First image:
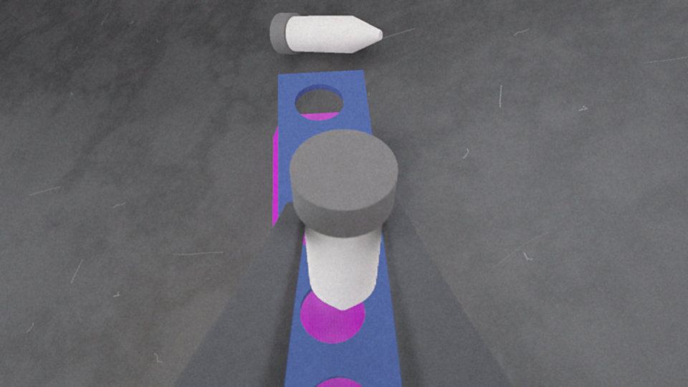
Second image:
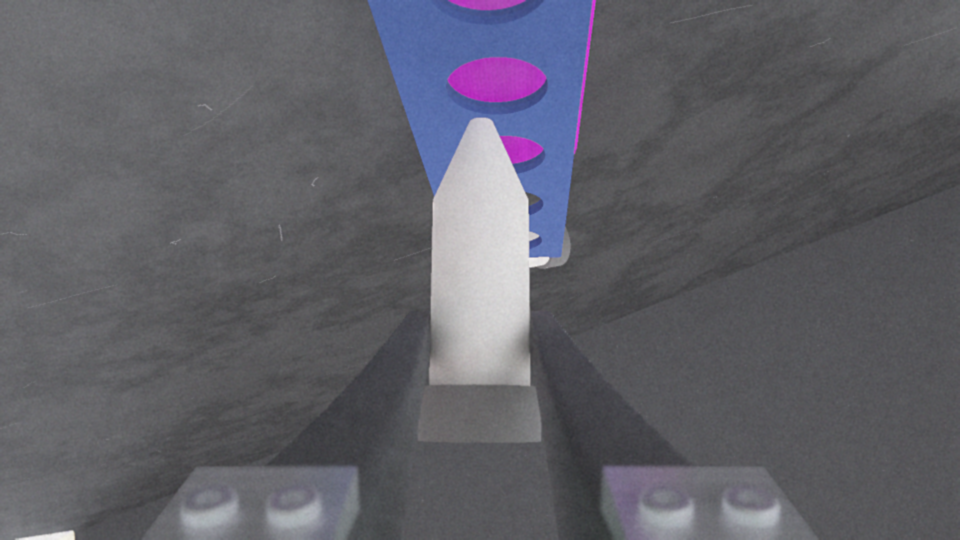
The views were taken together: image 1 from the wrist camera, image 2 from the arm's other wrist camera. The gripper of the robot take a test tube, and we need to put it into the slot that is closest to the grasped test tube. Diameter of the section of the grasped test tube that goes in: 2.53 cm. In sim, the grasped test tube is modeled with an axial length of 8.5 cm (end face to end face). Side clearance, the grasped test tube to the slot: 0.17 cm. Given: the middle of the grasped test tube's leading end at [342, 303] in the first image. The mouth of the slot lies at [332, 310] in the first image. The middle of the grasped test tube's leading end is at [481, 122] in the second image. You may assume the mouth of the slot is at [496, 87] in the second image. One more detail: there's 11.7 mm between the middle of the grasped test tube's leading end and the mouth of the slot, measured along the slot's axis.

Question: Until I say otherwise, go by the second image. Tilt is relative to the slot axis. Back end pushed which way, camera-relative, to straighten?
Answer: Toward the camera.
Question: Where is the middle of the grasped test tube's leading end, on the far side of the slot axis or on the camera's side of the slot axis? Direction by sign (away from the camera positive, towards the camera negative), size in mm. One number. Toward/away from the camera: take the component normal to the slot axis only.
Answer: -1.2
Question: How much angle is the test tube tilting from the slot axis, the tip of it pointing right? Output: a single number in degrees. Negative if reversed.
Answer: 0
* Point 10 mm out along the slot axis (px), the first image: [332, 301]
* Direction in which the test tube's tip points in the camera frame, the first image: [-0.01, 0.63, 0.78]
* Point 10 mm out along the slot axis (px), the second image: [497, 119]
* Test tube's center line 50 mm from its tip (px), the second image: [480, 302]
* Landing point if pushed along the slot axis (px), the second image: [481, 85]
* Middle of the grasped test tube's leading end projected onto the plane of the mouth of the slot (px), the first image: [342, 312]
